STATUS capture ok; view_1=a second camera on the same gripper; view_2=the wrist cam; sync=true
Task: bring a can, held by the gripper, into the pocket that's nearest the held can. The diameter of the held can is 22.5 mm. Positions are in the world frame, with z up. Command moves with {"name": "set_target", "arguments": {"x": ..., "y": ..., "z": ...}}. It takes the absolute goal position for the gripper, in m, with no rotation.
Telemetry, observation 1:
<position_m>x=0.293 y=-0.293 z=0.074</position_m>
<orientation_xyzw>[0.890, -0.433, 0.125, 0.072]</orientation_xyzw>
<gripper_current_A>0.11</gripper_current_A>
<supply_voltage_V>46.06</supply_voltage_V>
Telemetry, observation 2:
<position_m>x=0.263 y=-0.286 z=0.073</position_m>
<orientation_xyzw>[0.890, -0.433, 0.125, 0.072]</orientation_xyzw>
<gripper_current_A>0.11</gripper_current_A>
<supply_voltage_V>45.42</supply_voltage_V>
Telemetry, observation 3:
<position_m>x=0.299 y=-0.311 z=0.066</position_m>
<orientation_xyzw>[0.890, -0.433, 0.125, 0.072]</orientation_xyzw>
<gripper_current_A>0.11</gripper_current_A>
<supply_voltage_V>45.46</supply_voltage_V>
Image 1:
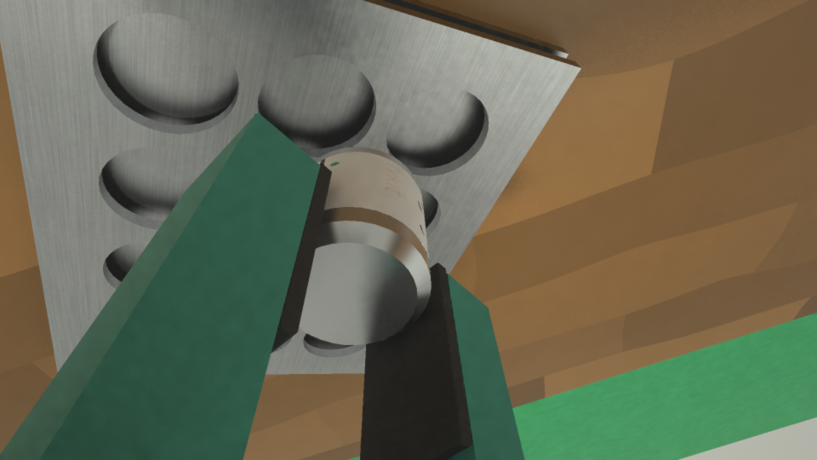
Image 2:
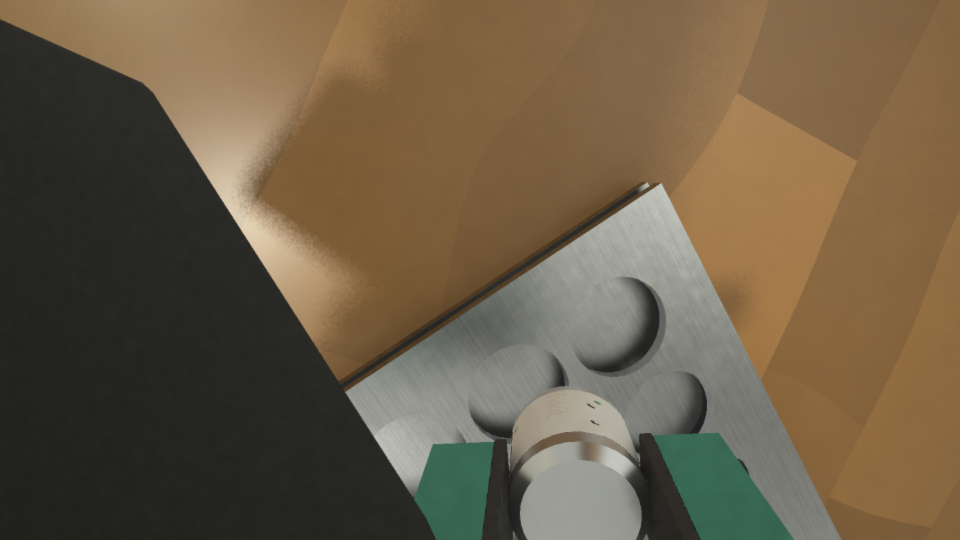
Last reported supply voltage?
45.46 V

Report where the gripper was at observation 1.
x=0.293 y=-0.293 z=0.074

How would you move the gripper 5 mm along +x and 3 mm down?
{"name": "set_target", "arguments": {"x": 0.304, "y": -0.311, "z": 0.063}}
